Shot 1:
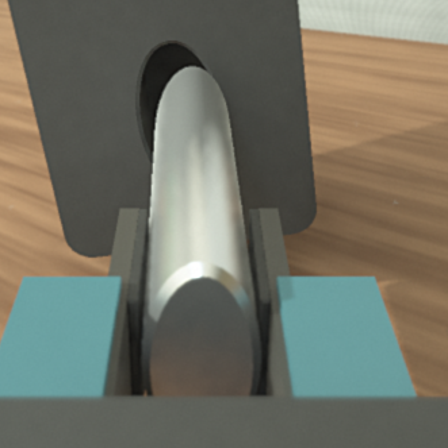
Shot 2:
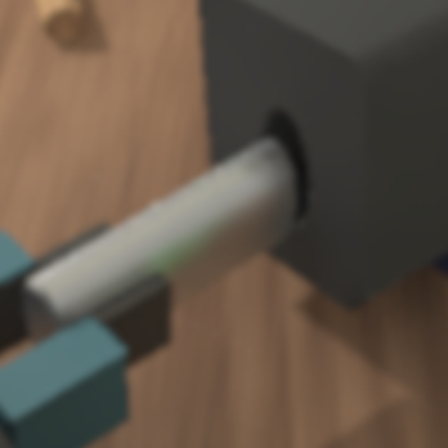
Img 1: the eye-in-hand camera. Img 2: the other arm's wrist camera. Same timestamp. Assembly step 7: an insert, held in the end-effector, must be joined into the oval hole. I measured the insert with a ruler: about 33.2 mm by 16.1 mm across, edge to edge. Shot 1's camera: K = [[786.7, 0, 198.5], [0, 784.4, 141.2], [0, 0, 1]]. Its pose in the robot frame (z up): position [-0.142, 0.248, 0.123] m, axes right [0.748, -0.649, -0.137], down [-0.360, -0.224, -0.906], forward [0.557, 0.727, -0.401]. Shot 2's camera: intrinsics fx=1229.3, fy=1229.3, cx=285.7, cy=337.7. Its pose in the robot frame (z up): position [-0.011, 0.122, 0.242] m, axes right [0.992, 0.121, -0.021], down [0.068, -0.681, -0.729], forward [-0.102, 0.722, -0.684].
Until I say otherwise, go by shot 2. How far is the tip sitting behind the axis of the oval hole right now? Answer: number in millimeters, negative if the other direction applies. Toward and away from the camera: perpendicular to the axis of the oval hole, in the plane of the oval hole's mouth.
0
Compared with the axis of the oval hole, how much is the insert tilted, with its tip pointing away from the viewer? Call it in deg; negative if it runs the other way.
-1
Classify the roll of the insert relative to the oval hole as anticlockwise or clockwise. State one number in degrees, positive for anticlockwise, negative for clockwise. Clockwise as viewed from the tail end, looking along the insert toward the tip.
-8
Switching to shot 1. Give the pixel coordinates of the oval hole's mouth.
(180, 119)
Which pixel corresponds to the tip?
(192, 136)
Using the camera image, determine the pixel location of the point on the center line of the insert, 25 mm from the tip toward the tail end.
(194, 194)
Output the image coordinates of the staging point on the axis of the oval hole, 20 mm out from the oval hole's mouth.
(178, 157)
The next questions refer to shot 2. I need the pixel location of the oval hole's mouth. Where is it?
(284, 170)
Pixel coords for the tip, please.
(276, 189)
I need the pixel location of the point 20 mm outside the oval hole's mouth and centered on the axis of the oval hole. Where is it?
(224, 203)
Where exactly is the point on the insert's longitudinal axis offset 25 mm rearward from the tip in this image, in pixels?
(201, 236)
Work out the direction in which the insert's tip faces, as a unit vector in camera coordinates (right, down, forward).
[0.73, -0.51, 0.46]
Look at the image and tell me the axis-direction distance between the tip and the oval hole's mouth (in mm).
5
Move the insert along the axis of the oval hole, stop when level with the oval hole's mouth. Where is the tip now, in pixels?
(291, 181)
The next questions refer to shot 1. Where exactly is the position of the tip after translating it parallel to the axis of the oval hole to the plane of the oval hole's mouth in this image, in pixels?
(192, 127)
